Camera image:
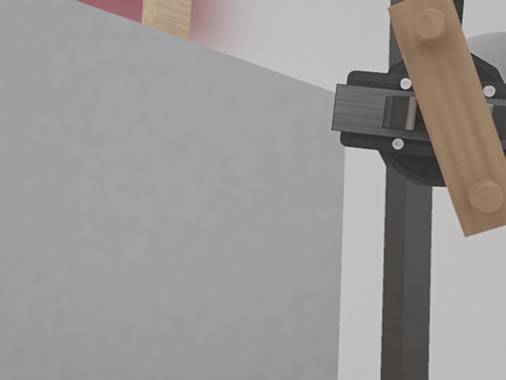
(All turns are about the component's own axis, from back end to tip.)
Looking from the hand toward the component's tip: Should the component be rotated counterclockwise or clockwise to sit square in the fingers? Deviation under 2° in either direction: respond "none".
counterclockwise
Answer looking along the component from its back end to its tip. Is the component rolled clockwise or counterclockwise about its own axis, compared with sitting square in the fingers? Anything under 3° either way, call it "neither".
clockwise
